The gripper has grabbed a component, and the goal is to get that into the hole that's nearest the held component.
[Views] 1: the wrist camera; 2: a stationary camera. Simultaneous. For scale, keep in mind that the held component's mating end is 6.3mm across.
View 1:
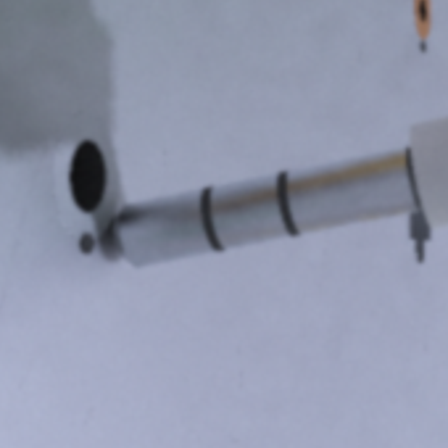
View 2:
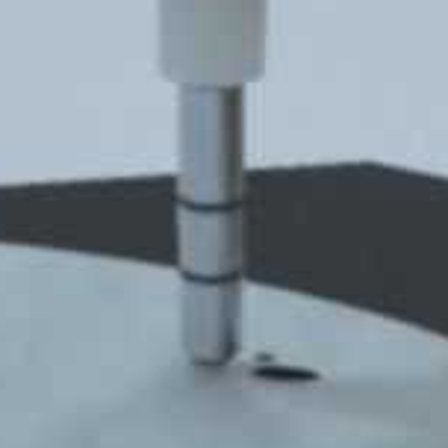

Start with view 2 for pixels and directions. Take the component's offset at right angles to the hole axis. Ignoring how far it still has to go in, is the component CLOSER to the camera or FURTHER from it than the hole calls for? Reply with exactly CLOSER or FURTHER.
FURTHER
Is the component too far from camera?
Yes
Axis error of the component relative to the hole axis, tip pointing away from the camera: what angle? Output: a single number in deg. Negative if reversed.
13
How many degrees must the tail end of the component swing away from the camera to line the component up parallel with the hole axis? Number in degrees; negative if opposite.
13
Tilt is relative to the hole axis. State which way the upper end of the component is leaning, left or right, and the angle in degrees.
Left, 3 degrees
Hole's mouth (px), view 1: [87, 176]
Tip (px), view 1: [123, 237]
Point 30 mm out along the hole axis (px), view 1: [393, 172]
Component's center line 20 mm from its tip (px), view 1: [321, 197]
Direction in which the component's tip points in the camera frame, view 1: [-0.98, 0.20, 0.08]
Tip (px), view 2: [211, 355]
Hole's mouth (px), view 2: [285, 374]
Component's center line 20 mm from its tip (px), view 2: [211, 167]
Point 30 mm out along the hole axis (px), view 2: [306, 70]
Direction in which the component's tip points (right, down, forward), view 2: [-0.01, 0.93, 0.38]
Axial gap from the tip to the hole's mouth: 0.7 mm
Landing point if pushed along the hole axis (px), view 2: [211, 361]
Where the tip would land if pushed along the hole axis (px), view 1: [116, 237]
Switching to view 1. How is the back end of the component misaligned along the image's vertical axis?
Tilted up
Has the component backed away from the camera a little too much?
Yes
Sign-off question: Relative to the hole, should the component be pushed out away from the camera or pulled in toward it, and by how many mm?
In toward the camera, 5.6 mm
